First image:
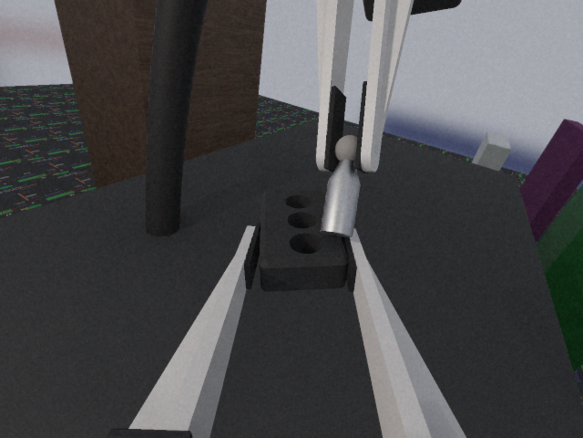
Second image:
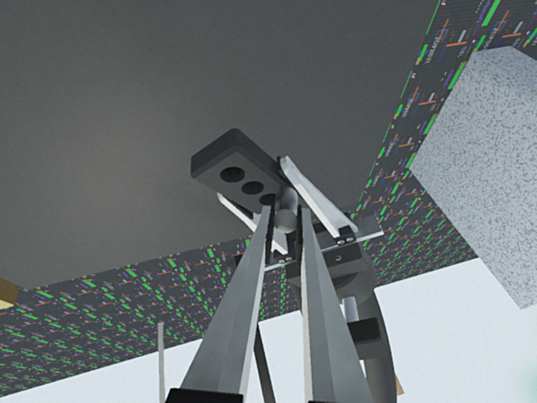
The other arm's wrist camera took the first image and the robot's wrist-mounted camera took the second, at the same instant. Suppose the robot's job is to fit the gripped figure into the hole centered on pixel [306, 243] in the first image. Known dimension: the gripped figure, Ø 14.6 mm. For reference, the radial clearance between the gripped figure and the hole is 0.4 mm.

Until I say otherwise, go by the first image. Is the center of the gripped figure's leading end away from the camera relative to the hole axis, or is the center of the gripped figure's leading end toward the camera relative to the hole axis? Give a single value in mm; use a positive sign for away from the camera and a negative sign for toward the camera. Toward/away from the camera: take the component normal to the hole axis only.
2.1
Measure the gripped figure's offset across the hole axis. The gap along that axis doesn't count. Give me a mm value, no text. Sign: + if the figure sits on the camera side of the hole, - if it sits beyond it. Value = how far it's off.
-2.1
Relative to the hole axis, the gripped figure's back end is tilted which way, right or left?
Right
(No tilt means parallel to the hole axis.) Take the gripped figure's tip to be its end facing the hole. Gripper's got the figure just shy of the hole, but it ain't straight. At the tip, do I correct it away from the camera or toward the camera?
Away
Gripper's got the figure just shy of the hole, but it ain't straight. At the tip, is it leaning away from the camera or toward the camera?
Toward
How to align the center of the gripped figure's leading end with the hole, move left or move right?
Left
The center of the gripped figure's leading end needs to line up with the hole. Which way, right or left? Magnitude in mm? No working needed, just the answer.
Left, 13.1 mm
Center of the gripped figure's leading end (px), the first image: (336, 234)
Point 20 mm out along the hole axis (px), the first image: (308, 204)
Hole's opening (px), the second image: (269, 199)
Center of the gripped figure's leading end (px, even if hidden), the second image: (286, 197)
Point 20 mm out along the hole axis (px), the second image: (273, 224)
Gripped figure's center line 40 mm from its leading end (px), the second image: (285, 221)
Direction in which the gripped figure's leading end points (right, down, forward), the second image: [0.07, -0.34, 0.94]
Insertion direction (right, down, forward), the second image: [-0.14, -0.83, 0.53]
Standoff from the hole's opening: 4.4 mm
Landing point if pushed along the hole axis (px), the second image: (285, 191)
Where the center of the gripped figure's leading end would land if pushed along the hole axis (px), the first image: (335, 242)
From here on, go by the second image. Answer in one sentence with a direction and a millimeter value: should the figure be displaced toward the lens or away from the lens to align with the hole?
It should be displaced 5.8 mm away from the lens.
